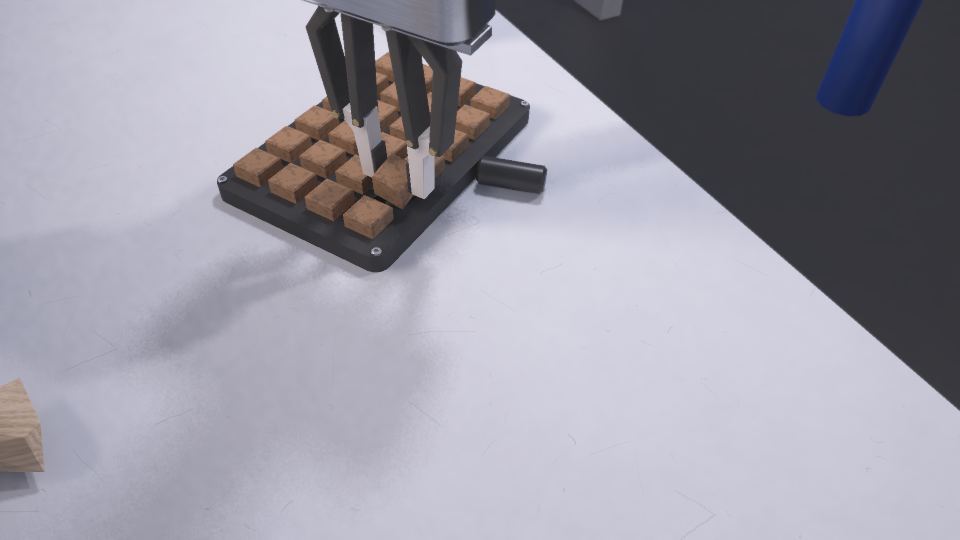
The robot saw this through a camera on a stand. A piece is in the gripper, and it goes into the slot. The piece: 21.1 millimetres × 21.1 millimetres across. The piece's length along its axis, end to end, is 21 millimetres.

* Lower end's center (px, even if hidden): [397, 190]
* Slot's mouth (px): [397, 195]
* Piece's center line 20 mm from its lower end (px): [396, 172]
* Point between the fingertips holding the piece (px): [398, 180]
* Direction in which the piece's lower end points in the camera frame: [-0.06, 0.43, 0.90]
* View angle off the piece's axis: 32 deg
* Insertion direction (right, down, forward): [-0.03, 0.69, 0.72]
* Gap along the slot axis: 4.3 mm
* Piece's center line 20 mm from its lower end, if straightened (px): [396, 164]
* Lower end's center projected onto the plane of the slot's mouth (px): [398, 195]

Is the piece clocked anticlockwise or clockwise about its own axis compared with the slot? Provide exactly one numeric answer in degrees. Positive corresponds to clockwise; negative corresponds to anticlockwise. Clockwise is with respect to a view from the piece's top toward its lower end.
0

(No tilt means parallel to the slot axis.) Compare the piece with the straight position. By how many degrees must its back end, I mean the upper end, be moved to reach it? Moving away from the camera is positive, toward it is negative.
+18°

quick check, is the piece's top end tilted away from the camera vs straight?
no
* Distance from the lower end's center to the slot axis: 0.8 mm
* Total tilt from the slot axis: 18 deg
